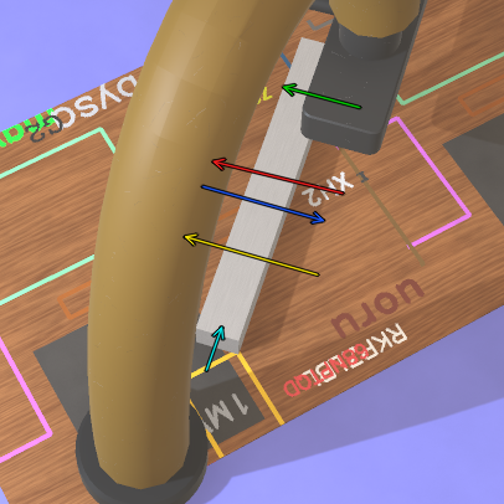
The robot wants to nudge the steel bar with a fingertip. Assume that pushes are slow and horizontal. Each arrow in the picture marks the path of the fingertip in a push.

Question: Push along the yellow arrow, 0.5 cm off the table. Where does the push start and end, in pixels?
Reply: From (317, 274) to (185, 236)

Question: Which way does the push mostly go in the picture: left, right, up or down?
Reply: left

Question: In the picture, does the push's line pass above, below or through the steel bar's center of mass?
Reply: Below it

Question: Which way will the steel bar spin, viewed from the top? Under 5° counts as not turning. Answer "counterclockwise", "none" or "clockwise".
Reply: clockwise
